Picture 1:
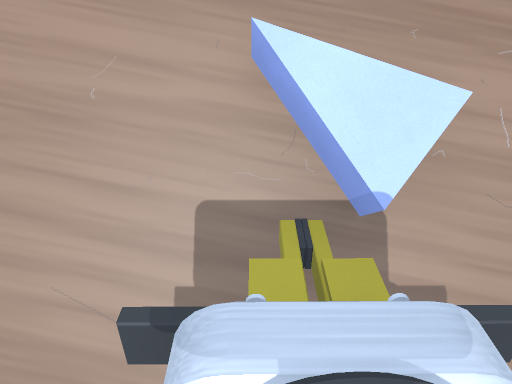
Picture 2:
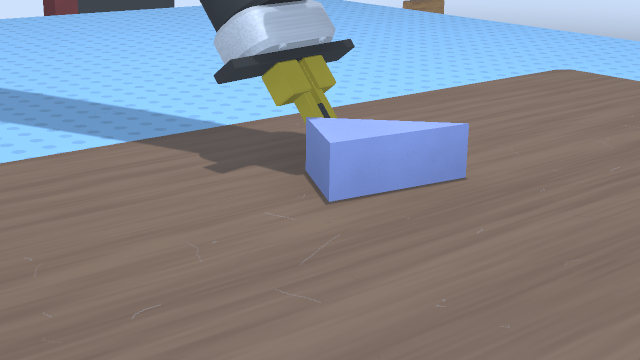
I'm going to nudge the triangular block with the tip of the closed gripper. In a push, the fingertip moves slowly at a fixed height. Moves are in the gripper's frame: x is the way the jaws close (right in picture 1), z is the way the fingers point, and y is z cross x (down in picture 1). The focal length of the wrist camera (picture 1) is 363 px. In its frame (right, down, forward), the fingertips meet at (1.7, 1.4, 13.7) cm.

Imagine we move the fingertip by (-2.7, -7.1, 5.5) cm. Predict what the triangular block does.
It slides along with almost no turn.
